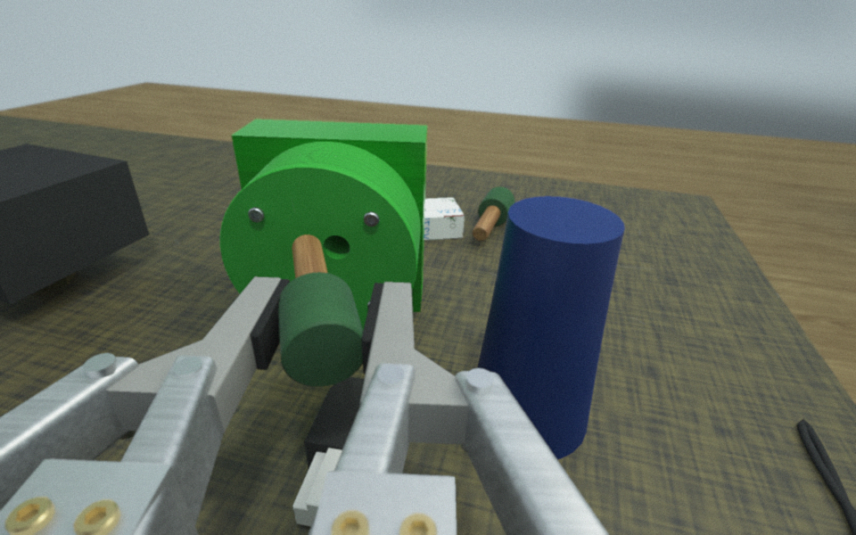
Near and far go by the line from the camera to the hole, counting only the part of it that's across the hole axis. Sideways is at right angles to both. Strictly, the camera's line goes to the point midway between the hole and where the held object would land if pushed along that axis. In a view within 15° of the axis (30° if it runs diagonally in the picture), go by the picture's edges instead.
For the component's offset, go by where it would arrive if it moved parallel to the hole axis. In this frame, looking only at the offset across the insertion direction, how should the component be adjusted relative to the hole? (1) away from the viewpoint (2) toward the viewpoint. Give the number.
1

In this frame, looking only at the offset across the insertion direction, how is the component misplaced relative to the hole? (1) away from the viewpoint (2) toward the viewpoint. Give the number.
2

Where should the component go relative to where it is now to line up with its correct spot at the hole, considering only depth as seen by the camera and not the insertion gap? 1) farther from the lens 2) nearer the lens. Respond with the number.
1

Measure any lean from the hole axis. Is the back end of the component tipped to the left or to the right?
right

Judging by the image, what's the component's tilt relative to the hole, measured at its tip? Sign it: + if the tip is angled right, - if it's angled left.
-17°

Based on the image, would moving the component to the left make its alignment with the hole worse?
Yes

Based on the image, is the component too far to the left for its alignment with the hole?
Yes

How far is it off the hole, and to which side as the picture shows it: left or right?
7.8 mm to the left
